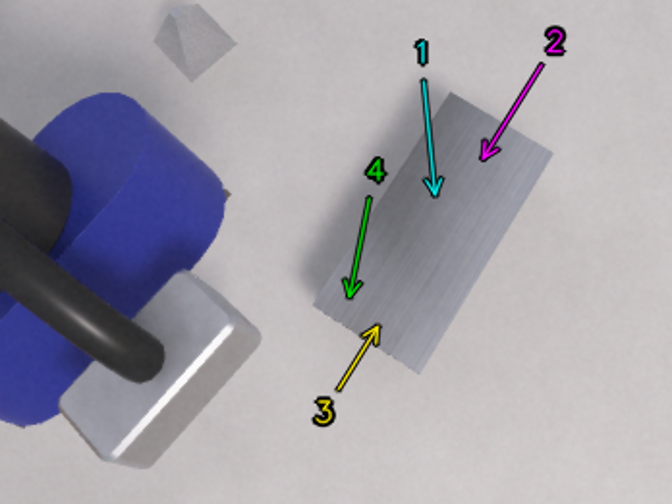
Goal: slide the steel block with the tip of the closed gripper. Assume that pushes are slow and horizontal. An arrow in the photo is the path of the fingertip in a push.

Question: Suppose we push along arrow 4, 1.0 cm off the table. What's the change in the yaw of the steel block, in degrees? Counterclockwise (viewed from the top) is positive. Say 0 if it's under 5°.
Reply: 10
